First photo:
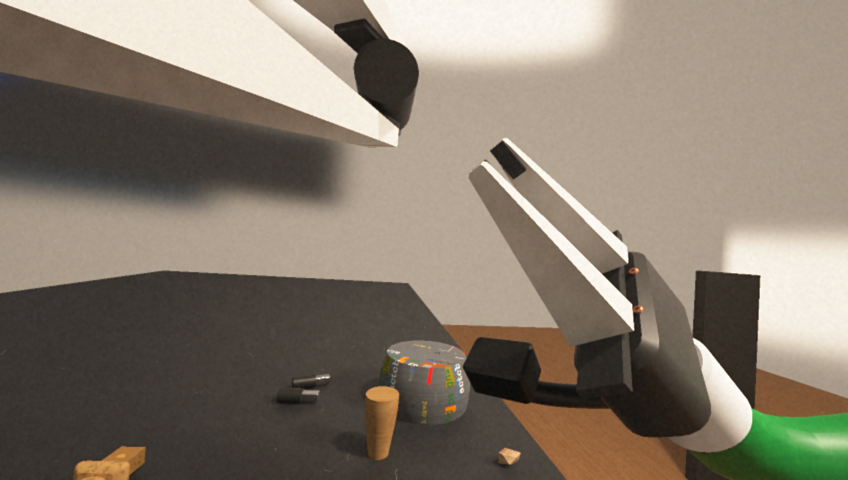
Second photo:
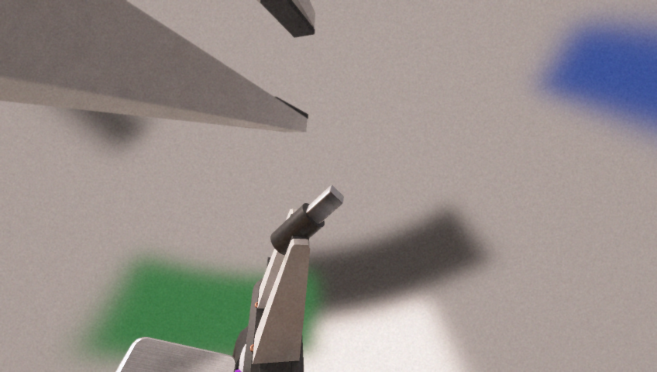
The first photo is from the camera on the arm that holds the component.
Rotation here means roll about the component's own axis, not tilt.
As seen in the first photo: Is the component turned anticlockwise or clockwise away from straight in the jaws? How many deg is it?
anticlockwise, 20°
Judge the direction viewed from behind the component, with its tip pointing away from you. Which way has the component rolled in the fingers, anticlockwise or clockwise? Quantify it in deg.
anticlockwise, 20°
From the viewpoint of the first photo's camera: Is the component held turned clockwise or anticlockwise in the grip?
anticlockwise
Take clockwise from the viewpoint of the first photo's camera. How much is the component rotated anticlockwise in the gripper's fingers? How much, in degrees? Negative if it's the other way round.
20
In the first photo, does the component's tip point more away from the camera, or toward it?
away
